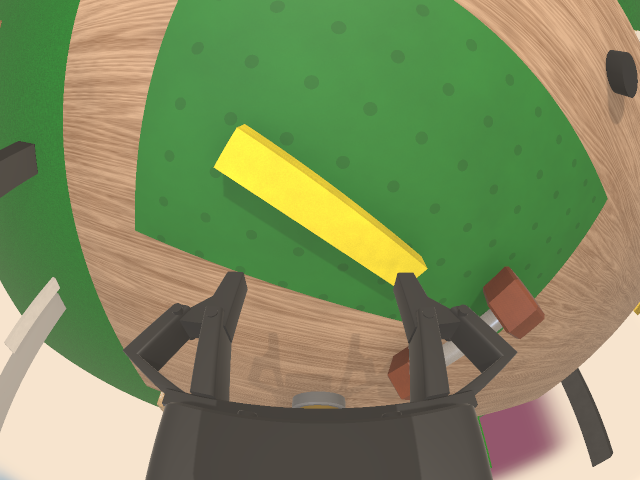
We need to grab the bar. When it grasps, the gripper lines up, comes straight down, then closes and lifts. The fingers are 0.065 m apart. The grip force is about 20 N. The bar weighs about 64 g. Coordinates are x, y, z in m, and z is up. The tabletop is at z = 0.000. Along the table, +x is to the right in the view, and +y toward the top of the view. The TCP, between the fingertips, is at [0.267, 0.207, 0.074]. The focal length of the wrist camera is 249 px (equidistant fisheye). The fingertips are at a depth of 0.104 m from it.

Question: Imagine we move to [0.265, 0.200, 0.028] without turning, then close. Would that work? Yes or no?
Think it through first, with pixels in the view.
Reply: Open fingertips: [264, 237] and [372, 237]
Their height above the table: 0.028 m
Way in: clear.
Between the pads: nothing. They close 0.012 m short of it.
Answer: No

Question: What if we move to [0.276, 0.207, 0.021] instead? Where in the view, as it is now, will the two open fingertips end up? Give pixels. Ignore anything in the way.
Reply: [281, 221] and [388, 222]

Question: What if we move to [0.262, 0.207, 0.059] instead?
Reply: [243, 260] and [378, 261]

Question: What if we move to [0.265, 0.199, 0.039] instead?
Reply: [260, 249] and [375, 250]

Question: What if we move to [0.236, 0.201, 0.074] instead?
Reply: [189, 287] and [324, 293]
